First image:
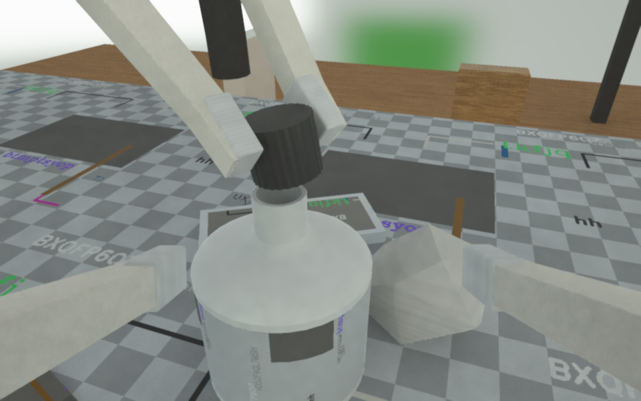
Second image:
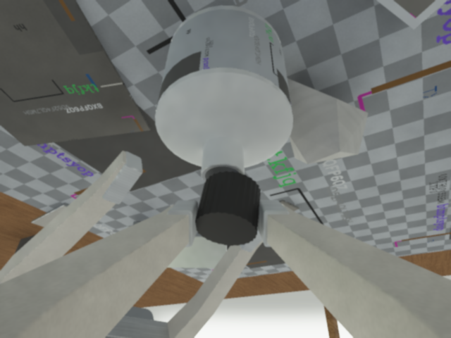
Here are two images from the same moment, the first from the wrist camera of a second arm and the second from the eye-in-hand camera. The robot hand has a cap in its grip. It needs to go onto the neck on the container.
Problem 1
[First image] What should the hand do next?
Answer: Swing the cap's tail end 9.8° right, pivoting on its leading end. Move the cap 3.5 mm left and 2.3 mm to the near side. Then push it straight on.
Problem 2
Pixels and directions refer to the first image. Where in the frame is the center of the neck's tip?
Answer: (278, 192)
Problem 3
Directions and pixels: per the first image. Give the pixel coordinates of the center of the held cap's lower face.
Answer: (288, 171)
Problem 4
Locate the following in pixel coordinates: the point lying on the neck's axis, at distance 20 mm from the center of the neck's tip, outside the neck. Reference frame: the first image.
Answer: (275, 138)
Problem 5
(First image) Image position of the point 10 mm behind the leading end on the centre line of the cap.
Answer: (281, 145)
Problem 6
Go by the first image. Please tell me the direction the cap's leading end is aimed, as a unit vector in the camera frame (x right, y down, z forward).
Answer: [0.17, 0.84, 0.51]
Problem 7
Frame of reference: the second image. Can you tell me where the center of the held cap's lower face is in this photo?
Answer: (232, 190)
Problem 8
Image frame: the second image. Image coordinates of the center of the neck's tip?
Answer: (222, 176)
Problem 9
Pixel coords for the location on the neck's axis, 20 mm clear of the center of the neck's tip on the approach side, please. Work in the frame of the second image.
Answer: (221, 217)
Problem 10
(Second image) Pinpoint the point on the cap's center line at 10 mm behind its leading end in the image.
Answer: (228, 209)
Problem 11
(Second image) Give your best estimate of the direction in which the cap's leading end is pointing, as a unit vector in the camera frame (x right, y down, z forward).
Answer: [0.15, -0.74, 0.65]
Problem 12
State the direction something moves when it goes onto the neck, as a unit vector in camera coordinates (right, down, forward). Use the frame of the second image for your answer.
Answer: [0.02, -0.82, 0.57]
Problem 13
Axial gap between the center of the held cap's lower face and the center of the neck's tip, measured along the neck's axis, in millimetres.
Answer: 6.7 mm
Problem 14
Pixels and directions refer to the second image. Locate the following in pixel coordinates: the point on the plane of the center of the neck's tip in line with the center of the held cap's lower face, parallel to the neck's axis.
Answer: (232, 177)
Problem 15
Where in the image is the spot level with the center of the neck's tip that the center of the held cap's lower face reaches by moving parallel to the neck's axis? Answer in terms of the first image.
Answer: (288, 188)
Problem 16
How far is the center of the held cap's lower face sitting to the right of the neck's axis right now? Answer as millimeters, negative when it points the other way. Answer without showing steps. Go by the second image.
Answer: 4.2
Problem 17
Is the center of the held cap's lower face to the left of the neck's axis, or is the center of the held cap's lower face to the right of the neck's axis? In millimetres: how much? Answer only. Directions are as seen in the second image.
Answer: 4.2 mm right
